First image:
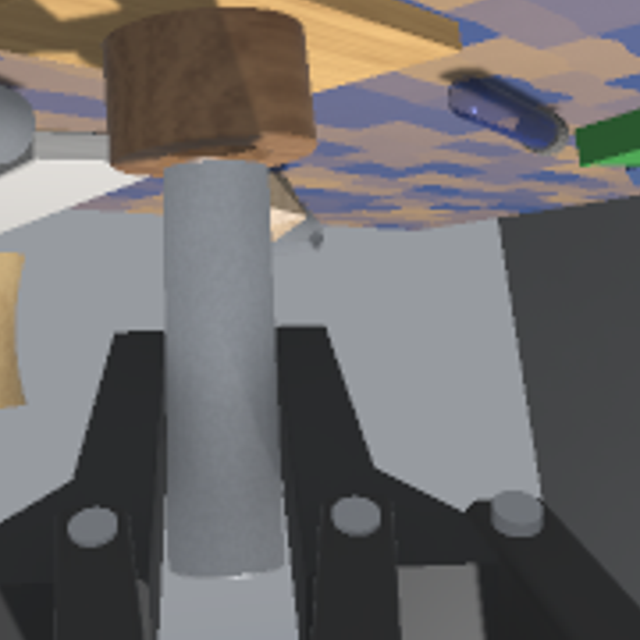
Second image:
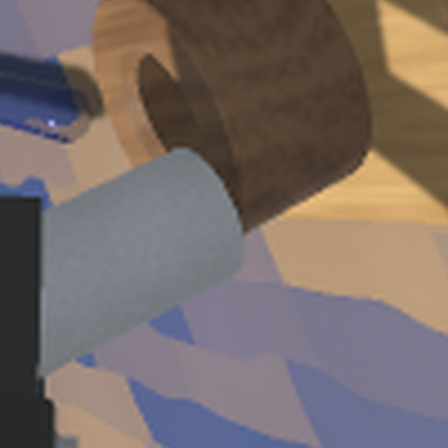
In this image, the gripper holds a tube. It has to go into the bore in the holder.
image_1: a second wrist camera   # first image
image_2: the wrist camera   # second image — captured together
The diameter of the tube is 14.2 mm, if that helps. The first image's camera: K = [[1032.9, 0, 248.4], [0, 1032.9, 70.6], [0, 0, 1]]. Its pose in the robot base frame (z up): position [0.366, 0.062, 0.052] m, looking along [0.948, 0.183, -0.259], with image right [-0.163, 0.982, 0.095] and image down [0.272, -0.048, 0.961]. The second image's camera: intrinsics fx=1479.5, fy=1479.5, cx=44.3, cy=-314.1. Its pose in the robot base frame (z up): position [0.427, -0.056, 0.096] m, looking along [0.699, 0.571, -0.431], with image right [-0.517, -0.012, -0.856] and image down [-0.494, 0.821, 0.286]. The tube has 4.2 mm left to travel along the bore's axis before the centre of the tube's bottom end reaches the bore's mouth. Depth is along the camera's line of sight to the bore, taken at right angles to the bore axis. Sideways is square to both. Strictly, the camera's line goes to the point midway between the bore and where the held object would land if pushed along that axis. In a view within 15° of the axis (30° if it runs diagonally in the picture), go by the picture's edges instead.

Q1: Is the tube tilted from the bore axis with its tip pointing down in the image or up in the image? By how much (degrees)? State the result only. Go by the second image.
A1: 2 degrees down
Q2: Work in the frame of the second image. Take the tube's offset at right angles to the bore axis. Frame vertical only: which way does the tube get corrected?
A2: Toward the top
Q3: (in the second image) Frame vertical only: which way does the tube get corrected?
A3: Toward the top
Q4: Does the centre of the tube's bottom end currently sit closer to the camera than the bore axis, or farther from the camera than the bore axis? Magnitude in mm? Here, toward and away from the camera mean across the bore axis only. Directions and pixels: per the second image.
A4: 8.8 mm closer
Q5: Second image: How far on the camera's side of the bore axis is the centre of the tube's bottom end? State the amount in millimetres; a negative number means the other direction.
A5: +8.8
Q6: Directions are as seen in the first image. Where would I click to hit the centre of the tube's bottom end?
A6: [215, 170]
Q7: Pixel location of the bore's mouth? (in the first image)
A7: [214, 158]
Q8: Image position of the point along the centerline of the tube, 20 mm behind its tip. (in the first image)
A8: [220, 323]
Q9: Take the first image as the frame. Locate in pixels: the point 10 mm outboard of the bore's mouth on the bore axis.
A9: [220, 225]
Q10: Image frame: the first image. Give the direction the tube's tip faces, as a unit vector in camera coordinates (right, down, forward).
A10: [-0.04, -0.96, 0.27]
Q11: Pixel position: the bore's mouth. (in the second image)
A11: [161, 118]
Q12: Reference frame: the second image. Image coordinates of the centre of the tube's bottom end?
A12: [203, 211]
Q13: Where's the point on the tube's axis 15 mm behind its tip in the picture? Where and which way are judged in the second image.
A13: [87, 269]
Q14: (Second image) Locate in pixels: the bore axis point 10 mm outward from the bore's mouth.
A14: [89, 154]
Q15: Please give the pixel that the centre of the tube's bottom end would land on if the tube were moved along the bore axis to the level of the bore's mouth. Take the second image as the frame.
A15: [234, 194]
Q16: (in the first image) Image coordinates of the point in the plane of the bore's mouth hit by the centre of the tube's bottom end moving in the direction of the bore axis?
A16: [213, 139]
